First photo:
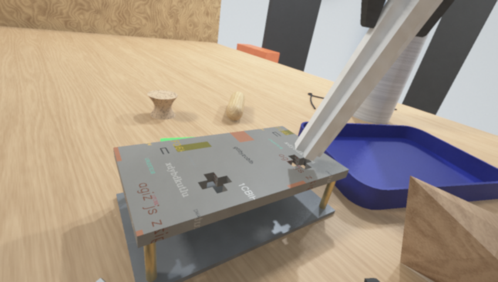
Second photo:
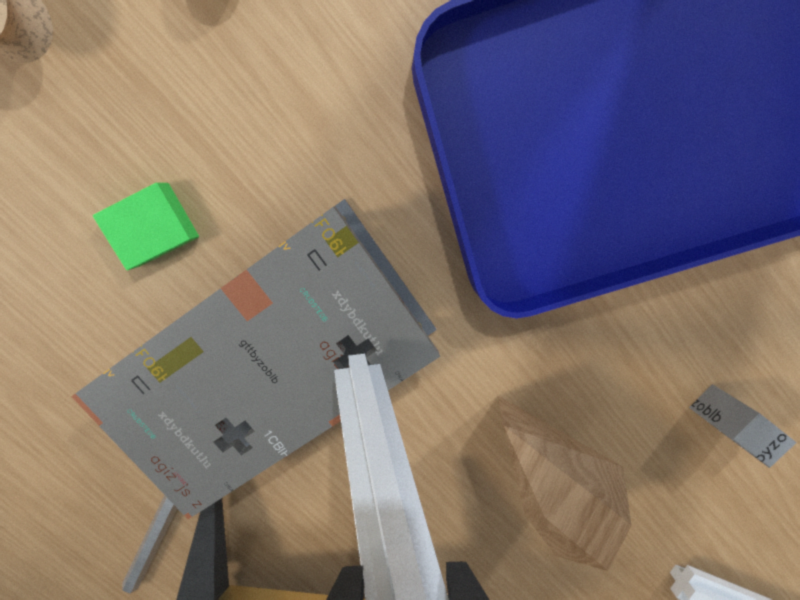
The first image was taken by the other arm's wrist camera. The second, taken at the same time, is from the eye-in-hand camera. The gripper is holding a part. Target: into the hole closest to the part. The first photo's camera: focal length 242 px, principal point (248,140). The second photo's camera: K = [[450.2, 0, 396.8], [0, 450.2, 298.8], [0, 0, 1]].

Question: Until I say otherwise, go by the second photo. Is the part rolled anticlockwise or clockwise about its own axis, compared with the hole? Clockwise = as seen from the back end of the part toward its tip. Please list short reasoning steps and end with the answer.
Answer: Across its tip, its midline runs from (335,376) to (380,370)
Matched to the hole, that would run from (339,385) to (376,360)
So it's rolled about 33° clockwise
So: Clockwise
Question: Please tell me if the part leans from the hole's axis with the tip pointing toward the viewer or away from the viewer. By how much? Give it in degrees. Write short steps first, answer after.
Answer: Tip at (357,373)
50 mm back along its center line: (380,480)
If it were straight, that would be at (343,447)
The difference has a component of 31.3 px away from the viewer
At about 3.22 px/mm, that's 31.3 / 3.22 = 9.7 mm
Its back end leans asin(9.7 / 50) = 11° that way, so its tip points toward the viewer
So: Toward, 11 degrees
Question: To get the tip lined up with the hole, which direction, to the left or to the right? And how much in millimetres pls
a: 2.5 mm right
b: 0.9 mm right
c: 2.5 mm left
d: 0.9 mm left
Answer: c
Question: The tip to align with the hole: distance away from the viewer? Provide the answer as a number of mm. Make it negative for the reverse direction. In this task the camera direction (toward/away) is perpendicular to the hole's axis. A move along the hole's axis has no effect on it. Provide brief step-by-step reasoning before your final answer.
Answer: The second photo: tip at (357,373), hole at (355,356)
The first photo: tip at (307,150), hole at (299,161)
Let g be the gap along the axis, d the offset away from the second photo's camera, and s the offset to the right in the second photo
s ≈ 2.5 mm
In the second photo it looks 6.1 mm out along the axis: 0.37 g + 0.93 d - 0.02 s = 6.1
In the first photo it looks 8.4 mm out along the axis: 0.88 g - 0.48 d + 0.03 s = 8.4
Solving: g = 10.7 mm, d = 2.3 mm
So: -2.3
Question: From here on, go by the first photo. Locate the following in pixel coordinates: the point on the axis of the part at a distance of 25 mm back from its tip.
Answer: (328,121)
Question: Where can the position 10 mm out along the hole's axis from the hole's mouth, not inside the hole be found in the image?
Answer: (303,148)
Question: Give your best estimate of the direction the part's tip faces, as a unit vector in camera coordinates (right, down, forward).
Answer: [-0.33, 0.70, 0.64]
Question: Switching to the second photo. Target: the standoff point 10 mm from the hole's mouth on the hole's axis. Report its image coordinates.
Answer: (352,365)
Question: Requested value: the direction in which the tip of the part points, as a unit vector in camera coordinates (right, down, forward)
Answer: [-0.20, -0.46, 0.86]
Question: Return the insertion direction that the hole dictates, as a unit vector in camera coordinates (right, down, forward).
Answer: [-0.01, -0.24, 0.97]
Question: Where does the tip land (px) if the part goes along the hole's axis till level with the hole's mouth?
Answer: (359,362)
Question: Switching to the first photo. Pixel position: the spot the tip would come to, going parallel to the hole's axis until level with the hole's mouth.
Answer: (303,164)
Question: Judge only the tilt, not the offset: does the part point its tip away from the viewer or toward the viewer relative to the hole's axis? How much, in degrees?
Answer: Away, 10 degrees
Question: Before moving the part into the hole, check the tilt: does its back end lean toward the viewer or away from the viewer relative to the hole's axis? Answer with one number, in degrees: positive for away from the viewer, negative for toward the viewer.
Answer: -10
